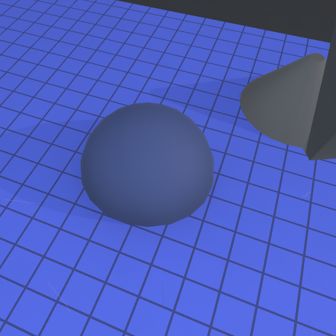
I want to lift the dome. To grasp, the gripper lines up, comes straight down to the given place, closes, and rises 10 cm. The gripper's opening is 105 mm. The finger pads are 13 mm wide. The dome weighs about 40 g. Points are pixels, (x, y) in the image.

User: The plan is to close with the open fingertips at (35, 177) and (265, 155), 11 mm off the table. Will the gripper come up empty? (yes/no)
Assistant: no
